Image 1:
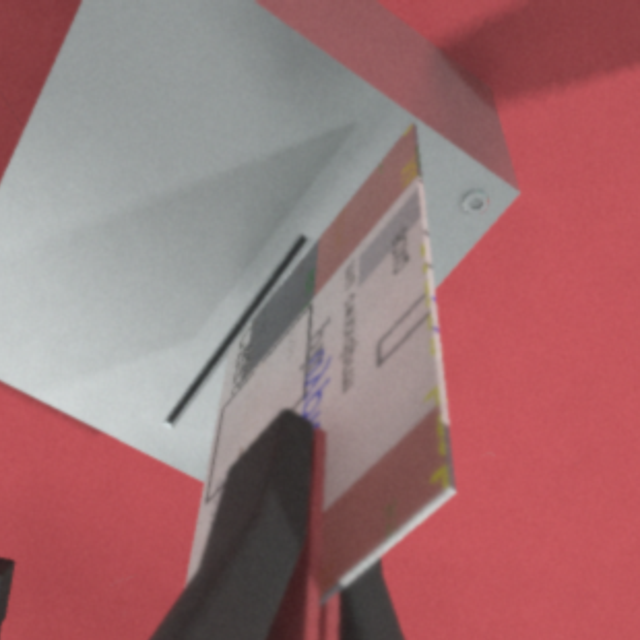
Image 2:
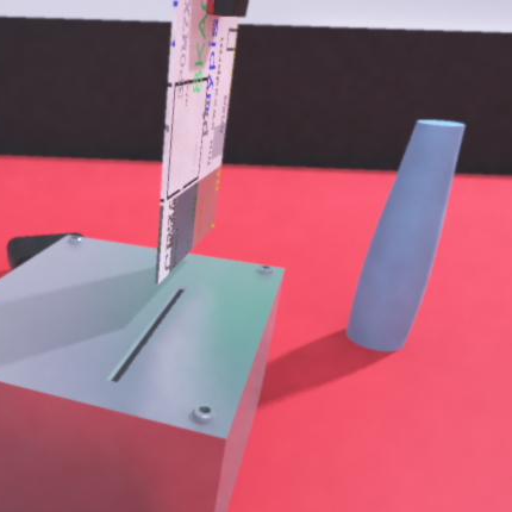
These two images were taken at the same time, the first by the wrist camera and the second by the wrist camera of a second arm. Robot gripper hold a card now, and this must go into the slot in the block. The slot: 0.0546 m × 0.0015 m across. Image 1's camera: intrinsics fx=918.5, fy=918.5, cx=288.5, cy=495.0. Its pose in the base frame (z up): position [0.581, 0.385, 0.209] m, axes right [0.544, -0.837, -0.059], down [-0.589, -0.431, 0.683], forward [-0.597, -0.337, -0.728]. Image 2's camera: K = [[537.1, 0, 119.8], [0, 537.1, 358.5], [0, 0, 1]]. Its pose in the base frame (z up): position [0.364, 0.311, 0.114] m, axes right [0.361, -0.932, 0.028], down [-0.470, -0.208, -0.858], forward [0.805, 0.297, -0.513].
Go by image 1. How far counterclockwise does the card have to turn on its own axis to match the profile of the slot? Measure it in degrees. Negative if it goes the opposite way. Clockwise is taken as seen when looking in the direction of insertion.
+2
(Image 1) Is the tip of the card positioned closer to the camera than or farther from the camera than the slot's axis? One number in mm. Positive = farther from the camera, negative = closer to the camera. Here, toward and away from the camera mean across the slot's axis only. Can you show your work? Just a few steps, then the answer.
Image 1: tip at [314, 247], slot at [230, 340]
Image 2: tip at [188, 252], slot at [153, 325]
Let g be the gap along the axis, d the offset away from image 1's camera, and s the offset to the right in image 1
s ≈ 13.2 mm
In image 1 it looks -18.7 mm out along the axis: 0.56 g + 0.82 d - 0.05 s = -18.7
In image 2 it looks 22.1 mm out along the axis: 0.89 g - 0.45 d + 0.07 s = 22.1
Solving: g = 9.4 mm, d = -28.4 mm
Answer: -28.4
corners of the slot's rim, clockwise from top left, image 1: [298, 240], [305, 244], [172, 424], [167, 421]
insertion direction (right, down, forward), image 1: [0.06, -0.68, 0.73]
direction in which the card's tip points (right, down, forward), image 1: [0.06, -0.68, 0.73]
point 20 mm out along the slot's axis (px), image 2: [158, 250]
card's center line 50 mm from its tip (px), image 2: [207, 56]
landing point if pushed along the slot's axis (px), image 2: [185, 282]
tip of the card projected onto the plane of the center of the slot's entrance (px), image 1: [316, 222]
